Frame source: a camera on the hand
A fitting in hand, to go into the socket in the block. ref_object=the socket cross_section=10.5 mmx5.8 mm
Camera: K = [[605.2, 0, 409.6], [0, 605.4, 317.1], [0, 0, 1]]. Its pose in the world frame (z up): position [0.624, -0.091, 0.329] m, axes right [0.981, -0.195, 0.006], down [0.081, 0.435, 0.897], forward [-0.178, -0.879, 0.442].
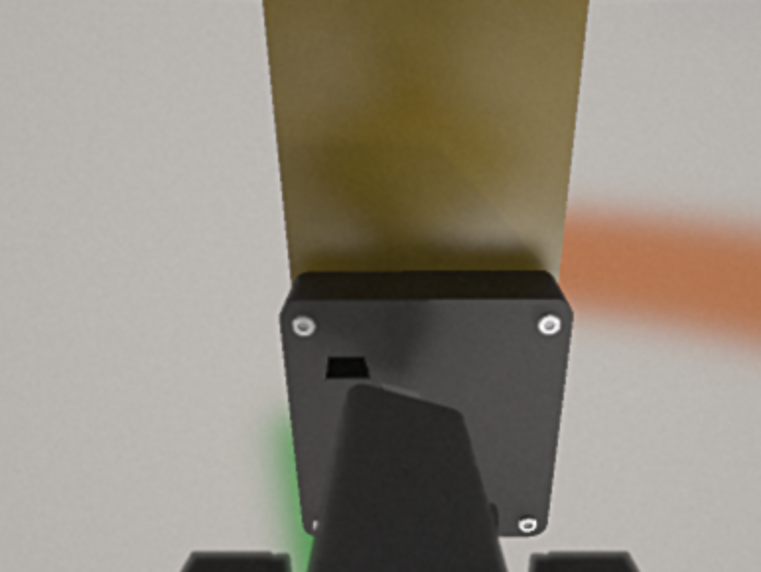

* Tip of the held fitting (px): (398, 398)
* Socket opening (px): (346, 368)
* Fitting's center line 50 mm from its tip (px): (403, 536)
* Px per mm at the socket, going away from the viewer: 3.7
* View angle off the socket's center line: 32°
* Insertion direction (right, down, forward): [0.00, -0.44, 0.90]

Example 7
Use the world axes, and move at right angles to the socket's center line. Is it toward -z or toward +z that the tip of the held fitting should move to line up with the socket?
-z

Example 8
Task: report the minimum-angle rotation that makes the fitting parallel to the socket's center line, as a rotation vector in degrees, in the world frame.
[11, -2, 2]

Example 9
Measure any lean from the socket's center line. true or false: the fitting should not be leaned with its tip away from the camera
true

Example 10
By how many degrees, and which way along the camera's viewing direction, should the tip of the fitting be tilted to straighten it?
12° toward the camera

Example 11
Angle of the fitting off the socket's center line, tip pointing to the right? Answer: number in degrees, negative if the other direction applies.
-1

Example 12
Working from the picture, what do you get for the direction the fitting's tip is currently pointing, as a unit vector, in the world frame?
[-0.22, -0.95, 0.20]

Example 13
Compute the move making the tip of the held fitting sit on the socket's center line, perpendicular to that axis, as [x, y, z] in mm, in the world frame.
[-11.7, 2.3, -3.2]

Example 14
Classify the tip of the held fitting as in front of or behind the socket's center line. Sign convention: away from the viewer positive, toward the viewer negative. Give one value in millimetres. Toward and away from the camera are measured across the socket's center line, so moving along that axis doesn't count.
1.7

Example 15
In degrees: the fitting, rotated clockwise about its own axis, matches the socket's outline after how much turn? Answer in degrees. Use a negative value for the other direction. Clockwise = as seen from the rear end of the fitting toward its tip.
-18

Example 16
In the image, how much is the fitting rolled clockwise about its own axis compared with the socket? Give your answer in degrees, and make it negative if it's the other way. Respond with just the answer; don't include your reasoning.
18
